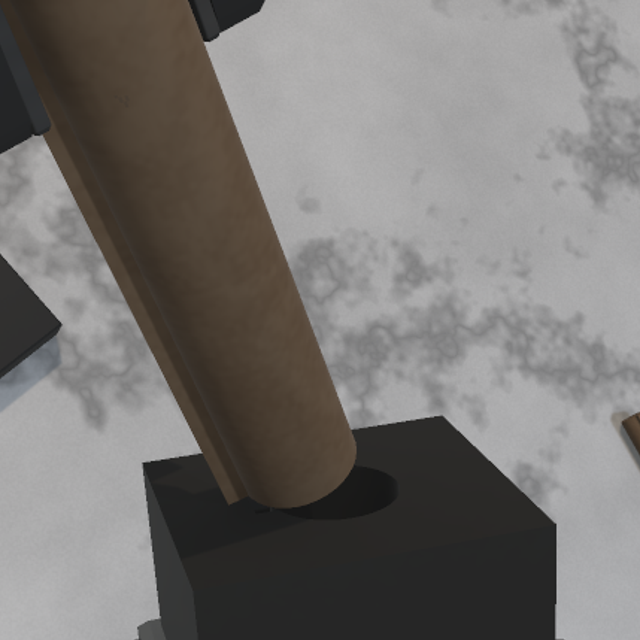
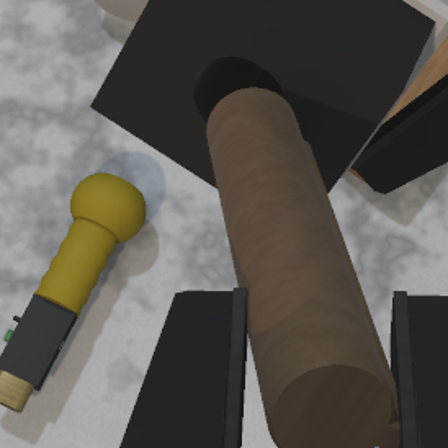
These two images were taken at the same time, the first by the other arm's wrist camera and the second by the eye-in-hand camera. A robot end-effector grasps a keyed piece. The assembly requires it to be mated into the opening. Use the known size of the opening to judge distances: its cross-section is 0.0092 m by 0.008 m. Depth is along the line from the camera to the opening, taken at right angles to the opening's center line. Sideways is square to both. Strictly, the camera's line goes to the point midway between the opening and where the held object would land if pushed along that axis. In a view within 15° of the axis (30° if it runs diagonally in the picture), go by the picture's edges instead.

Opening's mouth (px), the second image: (239,99)
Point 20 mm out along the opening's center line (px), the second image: (145,241)
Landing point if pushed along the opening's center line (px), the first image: (301,496)
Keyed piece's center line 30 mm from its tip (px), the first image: (108,20)
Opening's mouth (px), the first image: (334,491)
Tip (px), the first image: (298,463)
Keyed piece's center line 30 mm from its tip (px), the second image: (308,332)
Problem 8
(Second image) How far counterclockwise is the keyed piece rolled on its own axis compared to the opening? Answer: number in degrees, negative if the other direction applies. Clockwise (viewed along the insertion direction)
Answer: 0.1
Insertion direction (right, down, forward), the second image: [0.30, -0.48, 0.82]
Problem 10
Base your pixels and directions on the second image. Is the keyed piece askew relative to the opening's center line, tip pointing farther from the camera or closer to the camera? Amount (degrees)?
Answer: Farther, 19.6°
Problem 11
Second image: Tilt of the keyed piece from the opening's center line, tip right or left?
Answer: Left
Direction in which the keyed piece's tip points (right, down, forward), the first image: [0.27, 0.67, 0.69]
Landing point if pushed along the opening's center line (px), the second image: (259,114)
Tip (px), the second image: (251,128)
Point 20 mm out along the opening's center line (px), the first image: (314,161)
